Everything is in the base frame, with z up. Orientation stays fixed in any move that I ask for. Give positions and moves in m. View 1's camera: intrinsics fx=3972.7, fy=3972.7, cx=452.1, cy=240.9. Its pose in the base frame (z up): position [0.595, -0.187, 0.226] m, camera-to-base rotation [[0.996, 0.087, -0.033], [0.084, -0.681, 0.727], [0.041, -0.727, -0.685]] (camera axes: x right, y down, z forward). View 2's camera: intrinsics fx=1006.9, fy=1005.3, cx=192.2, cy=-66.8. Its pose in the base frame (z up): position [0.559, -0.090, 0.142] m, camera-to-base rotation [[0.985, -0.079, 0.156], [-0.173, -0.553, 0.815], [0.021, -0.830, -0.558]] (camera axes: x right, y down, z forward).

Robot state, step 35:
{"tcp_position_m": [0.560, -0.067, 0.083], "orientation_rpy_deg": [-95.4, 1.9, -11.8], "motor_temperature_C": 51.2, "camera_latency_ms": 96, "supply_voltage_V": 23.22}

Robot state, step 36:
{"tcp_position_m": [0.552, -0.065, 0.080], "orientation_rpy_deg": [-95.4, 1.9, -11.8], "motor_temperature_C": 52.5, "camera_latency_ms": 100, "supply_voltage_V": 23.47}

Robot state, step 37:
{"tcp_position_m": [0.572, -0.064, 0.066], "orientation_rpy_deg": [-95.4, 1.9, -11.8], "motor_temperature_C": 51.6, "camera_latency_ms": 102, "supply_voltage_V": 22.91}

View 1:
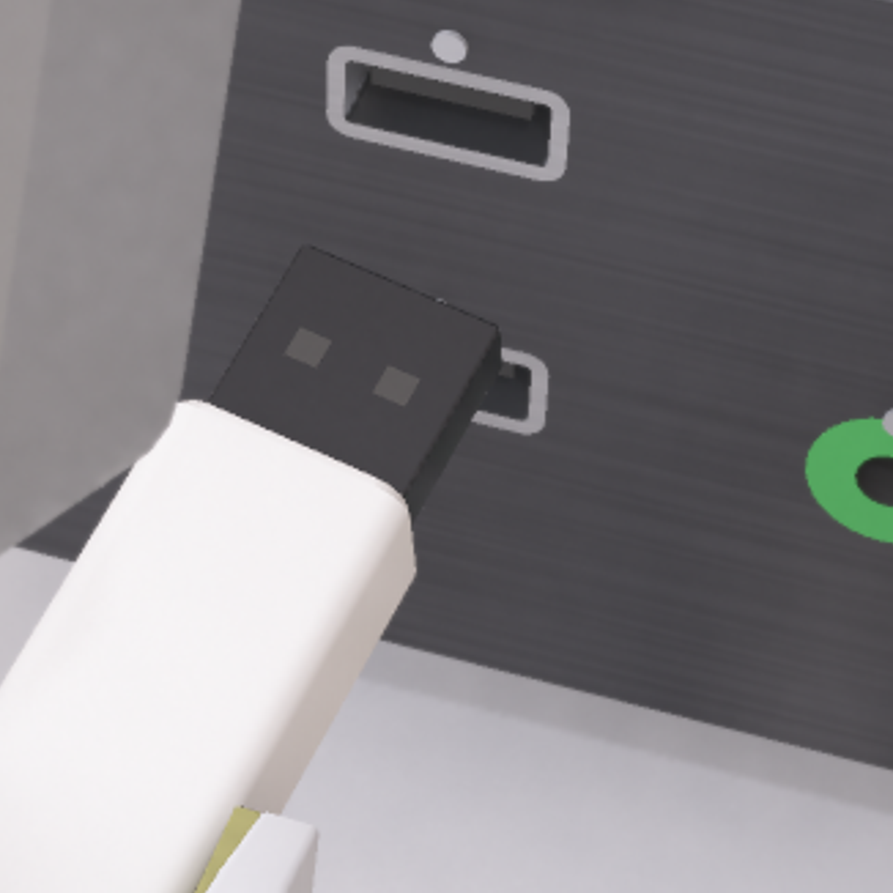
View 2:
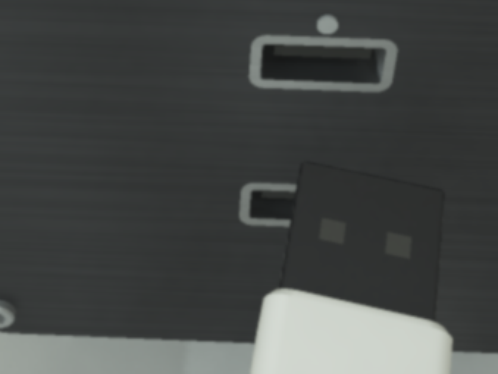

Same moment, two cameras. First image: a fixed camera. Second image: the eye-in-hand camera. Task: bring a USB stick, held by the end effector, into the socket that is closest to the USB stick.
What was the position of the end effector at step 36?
[0.552, -0.065, 0.080]

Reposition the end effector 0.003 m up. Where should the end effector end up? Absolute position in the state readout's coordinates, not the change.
[0.572, -0.064, 0.069]
